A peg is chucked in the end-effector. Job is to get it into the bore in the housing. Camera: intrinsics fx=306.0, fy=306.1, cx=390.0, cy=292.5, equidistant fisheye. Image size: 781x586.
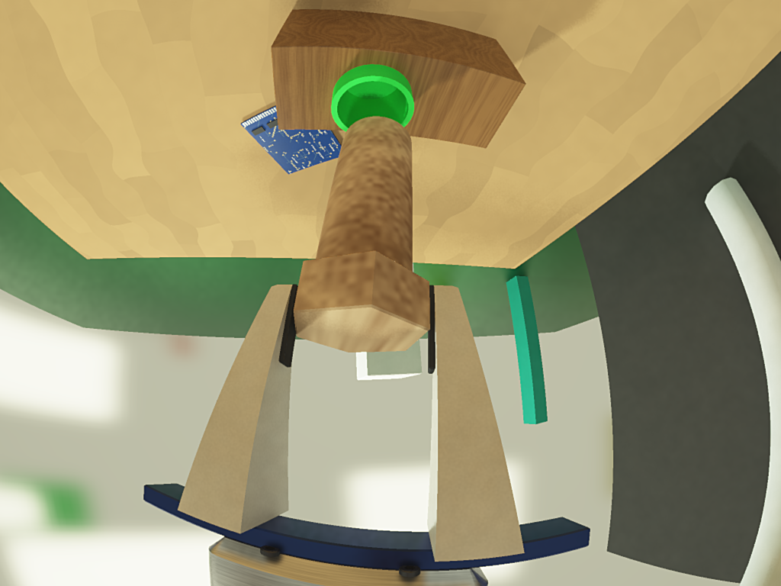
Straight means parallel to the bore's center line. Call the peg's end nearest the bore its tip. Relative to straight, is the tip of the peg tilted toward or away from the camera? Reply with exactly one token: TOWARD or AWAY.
AWAY
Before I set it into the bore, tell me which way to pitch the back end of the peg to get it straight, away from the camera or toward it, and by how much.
Away from the camera by 9°
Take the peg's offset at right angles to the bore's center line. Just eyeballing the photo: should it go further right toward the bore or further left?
It should go further left.
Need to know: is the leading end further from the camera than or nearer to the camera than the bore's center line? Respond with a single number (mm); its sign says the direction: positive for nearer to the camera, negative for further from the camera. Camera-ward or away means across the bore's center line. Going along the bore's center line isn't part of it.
-14
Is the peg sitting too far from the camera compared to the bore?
Yes
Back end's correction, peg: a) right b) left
a
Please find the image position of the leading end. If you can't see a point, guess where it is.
(377, 145)
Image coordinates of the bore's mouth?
(372, 109)
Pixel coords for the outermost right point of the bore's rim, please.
(408, 108)
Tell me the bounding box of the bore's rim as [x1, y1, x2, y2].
[337, 81, 408, 134]
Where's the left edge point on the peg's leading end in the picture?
(343, 145)
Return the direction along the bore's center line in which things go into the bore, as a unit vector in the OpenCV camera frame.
[-0.06, -0.95, 0.31]
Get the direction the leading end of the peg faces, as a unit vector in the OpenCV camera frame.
[0.04, -0.89, 0.45]
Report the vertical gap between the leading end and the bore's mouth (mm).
10 mm
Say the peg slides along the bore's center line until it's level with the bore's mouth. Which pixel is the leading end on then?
(376, 131)
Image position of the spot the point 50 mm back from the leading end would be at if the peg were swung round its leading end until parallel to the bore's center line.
(381, 238)
